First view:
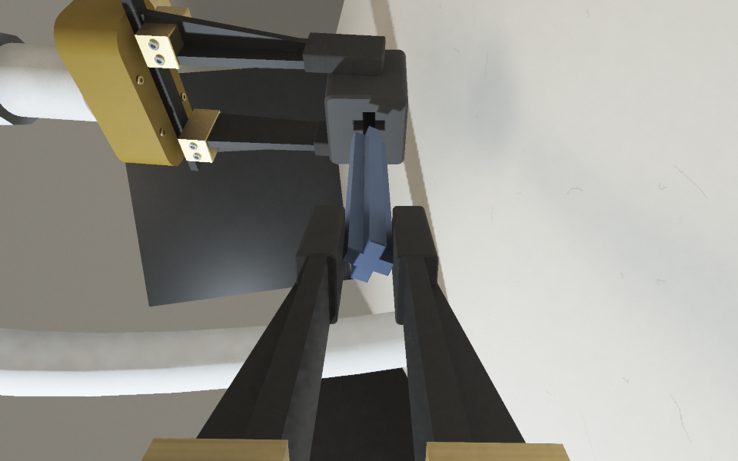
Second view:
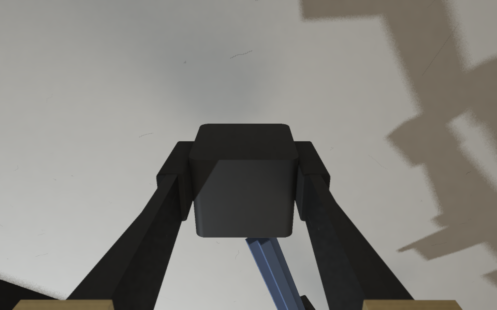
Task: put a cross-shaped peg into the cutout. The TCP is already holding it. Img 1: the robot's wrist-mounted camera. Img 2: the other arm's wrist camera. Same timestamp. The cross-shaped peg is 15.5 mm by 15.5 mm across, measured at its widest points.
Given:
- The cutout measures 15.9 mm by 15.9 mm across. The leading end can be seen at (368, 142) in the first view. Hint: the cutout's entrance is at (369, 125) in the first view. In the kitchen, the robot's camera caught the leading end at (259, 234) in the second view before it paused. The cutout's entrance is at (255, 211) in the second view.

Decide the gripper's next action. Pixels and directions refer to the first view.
Tilt the cross-shaped peg's back end 19 deg away from the camera, pivoting on its leading end. Twist it 23 deg counterclockwise, as seen from its back end. Shift the cross-shaped peg 2.3 mm away from the camera. Then push it straight in.
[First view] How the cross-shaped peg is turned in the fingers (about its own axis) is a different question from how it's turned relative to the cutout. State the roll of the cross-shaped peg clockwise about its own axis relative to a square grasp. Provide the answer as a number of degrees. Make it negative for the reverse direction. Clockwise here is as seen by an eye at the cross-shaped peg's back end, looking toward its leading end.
22
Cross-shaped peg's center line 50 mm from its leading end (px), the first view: (368, 191)
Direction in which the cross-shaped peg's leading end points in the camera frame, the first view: [0.00, -0.54, 0.84]
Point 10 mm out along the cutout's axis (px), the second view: (254, 226)
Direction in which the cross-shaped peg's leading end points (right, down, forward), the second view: [-0.32, -0.84, -0.44]
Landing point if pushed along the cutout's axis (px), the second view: (259, 211)
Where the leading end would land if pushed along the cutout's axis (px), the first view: (368, 121)
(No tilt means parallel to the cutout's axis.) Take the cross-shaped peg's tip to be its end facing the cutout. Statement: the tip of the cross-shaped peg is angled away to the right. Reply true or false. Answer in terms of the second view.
false
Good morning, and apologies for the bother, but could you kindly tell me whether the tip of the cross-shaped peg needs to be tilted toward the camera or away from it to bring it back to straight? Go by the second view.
Away
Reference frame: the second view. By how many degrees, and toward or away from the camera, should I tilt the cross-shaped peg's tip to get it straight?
2 degrees, away from the camera.
